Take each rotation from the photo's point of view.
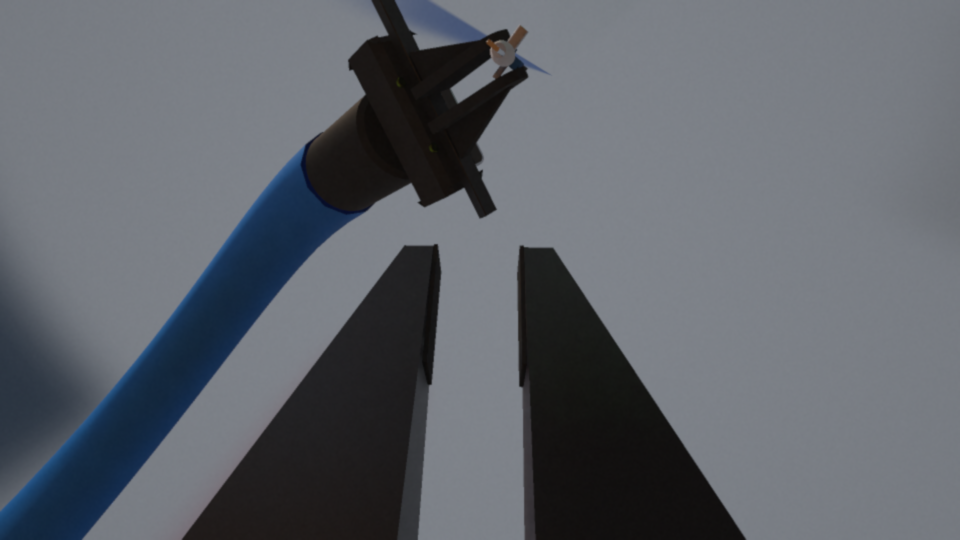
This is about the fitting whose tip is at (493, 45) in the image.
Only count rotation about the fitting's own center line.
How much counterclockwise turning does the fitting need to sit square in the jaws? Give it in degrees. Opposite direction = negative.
-25
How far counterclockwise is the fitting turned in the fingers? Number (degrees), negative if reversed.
25
